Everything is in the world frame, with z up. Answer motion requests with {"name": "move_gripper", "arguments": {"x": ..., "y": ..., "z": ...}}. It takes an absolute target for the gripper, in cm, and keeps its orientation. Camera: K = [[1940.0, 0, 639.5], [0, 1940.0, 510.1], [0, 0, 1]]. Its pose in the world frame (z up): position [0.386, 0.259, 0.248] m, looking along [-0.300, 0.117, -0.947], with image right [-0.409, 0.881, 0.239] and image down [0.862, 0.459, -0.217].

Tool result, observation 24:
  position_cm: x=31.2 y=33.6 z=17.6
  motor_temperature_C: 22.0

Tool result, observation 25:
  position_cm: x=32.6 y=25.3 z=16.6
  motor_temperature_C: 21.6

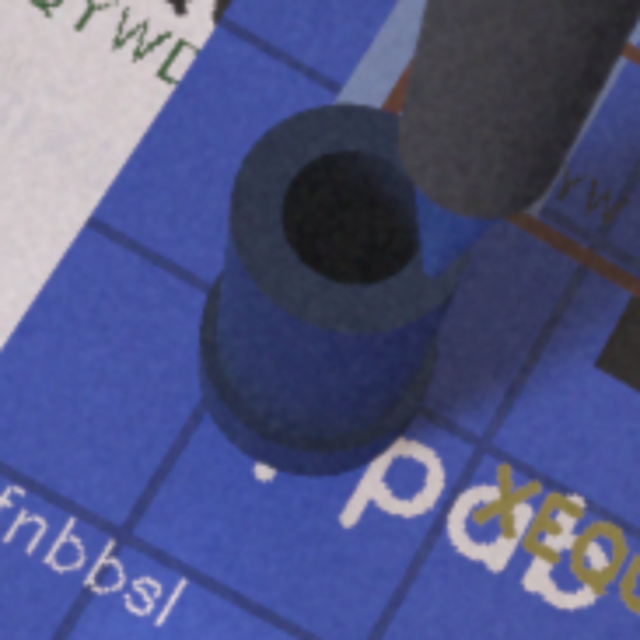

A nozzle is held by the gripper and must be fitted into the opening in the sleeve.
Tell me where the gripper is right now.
x=32.6 y=25.3 z=16.6
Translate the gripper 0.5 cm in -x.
{"name": "move_gripper", "arguments": {"x": 32.1, "y": 25.3, "z": 16.6}}
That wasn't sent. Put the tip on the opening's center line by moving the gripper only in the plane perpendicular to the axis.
{"name": "move_gripper", "arguments": {"x": 32.1, "y": 24.3, "z": 16.6}}
